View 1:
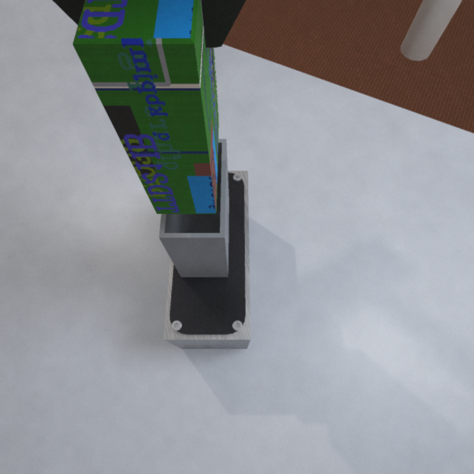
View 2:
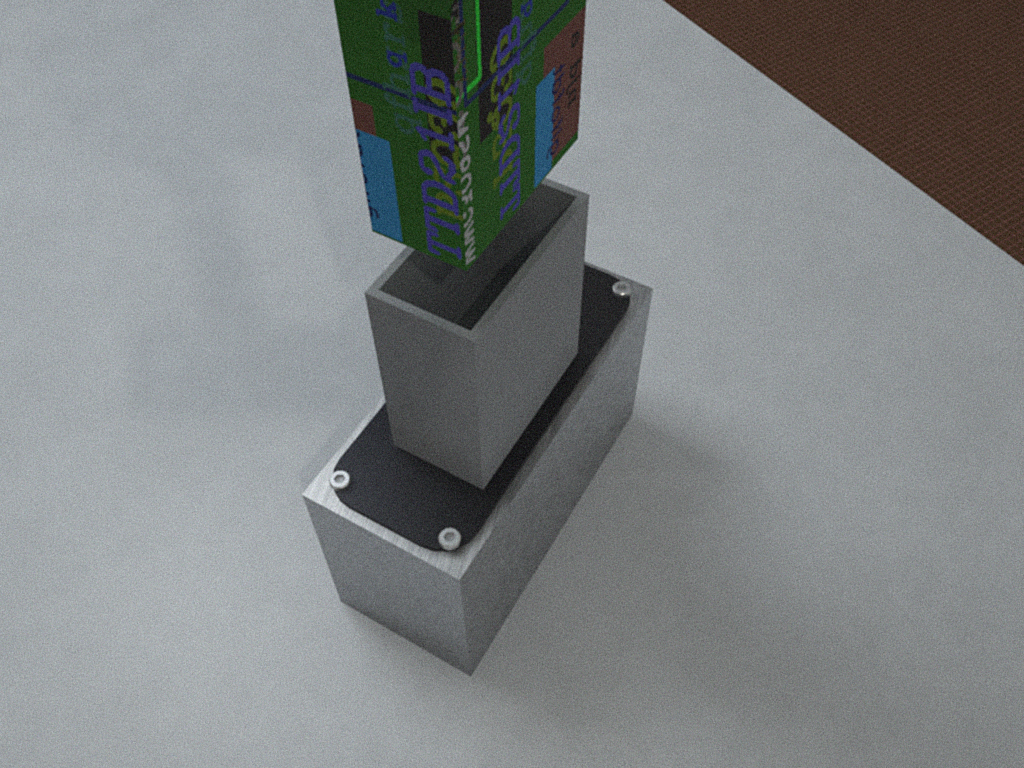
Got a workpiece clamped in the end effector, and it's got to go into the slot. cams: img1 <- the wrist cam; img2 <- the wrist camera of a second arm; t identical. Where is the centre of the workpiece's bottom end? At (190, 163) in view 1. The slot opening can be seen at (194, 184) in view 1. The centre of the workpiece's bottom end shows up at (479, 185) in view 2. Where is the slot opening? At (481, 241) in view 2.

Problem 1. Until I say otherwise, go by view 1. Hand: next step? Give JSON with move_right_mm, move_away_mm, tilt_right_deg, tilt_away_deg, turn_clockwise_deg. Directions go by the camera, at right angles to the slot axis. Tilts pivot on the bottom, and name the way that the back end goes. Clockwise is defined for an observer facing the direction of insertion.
{"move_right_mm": 0.0, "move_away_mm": 0.1, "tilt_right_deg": 0, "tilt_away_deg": 0, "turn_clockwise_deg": 0}
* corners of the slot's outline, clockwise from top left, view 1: (173, 142), (221, 142), (219, 232), (164, 232)
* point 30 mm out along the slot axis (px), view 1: (187, 149)
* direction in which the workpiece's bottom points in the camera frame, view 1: [0.00, 0.39, 0.92]
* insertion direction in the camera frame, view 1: [0.00, 0.39, 0.92]
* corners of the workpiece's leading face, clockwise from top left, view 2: (491, 112), (573, 142), (465, 270), (377, 232)
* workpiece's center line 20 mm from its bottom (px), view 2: (476, 120)
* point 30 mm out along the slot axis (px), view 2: (477, 152)
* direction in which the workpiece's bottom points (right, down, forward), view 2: [0.01, 0.60, 0.80]
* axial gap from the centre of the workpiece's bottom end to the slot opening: 19.5 mm
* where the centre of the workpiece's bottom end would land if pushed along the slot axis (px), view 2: (482, 241)
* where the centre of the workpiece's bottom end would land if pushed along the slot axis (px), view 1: (194, 185)
